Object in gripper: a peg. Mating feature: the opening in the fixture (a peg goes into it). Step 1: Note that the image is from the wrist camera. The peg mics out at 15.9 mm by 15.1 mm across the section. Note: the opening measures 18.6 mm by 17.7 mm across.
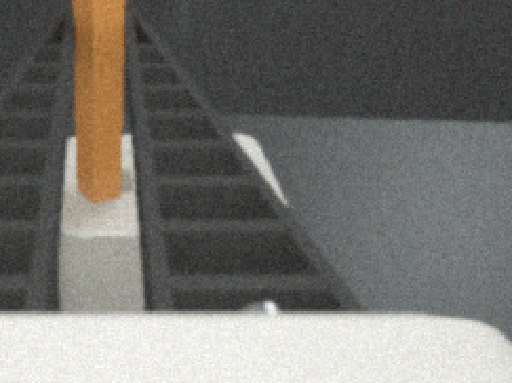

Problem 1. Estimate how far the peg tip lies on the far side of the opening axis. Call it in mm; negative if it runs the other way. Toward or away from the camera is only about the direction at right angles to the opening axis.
-6.5
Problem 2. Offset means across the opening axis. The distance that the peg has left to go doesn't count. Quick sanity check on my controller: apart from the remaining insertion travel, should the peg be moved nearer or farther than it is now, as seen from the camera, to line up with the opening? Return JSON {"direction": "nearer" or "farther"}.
{"direction": "farther"}
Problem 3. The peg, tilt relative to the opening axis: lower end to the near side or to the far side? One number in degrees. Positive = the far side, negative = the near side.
0
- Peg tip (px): x=101, y=188
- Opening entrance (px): x=108, y=180
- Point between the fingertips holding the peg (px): x=99, y=22
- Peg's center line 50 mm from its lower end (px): x=101, y=56
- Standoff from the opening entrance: 1.5 mm
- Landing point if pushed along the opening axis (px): x=101, y=192
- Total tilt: 0°
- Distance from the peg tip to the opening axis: 7.0 mm
